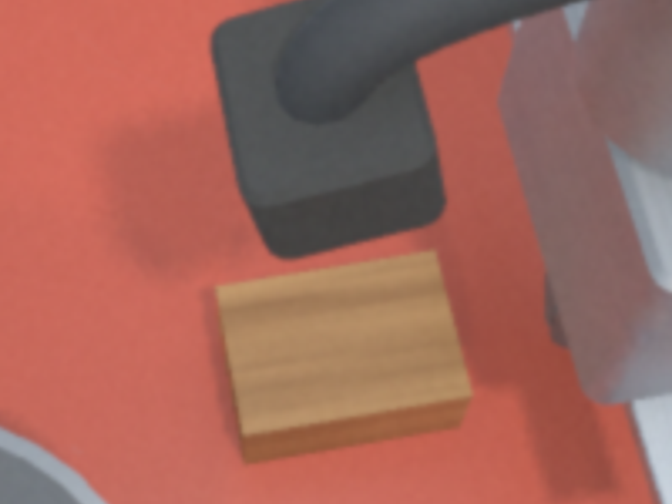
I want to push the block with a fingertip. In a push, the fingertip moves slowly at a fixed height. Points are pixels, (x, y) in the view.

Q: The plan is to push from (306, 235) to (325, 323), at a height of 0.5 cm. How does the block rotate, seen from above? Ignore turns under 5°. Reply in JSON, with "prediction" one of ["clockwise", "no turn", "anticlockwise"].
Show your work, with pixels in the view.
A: In the view, it goes mostly down.
The center of mass is at (339, 358). Projected to the push's height, it's at (337, 367).
The push's line passes through the center of mass.
Pushing down, through the center of mass, slides it with almost no turn.
Answer: {"prediction": "no turn"}
